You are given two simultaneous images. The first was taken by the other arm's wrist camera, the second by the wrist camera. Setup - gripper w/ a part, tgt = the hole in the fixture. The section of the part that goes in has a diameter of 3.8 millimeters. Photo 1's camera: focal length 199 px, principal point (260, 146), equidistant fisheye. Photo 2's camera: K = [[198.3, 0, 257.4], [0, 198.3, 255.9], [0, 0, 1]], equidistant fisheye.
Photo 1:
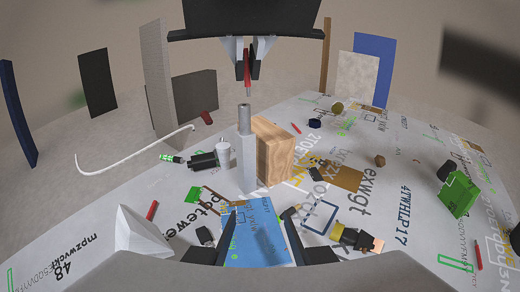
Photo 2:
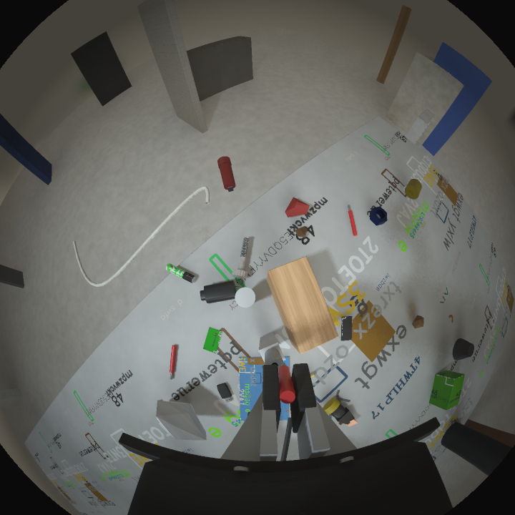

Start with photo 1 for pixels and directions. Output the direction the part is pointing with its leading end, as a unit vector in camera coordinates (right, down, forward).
[0.06, 0.86, 0.51]
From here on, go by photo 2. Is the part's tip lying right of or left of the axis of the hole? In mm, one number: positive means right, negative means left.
5.5
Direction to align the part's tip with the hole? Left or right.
left
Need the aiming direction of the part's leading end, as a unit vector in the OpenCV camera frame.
[0.09, 0.28, 0.96]
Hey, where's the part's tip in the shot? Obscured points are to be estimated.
(283, 365)
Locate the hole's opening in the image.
(274, 365)
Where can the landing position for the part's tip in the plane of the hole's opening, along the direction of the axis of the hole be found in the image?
(282, 362)
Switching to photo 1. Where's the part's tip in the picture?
(248, 96)
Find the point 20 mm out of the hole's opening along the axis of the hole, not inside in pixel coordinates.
(243, 86)
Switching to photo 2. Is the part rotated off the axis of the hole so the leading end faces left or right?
right
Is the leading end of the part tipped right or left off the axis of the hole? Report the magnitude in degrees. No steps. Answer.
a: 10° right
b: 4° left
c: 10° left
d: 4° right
d
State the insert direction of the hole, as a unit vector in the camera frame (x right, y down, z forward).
[0.02, 0.27, 0.96]
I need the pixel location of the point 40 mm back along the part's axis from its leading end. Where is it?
(286, 388)
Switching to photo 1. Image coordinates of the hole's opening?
(244, 104)
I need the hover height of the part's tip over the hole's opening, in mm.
8.3 mm
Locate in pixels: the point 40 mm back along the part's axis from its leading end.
(245, 58)
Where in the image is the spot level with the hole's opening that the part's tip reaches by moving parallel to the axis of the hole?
(248, 103)
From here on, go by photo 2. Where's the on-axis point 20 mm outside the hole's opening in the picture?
(276, 374)
